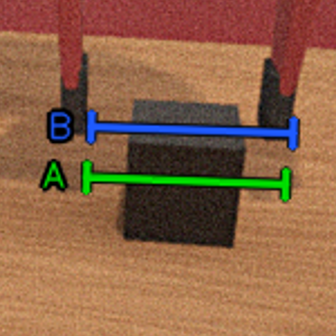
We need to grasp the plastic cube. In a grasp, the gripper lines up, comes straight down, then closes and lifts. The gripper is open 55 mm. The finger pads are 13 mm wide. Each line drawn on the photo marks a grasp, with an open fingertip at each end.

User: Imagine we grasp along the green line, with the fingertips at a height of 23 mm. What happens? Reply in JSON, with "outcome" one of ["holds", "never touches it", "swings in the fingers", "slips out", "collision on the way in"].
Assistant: {"outcome": "holds"}
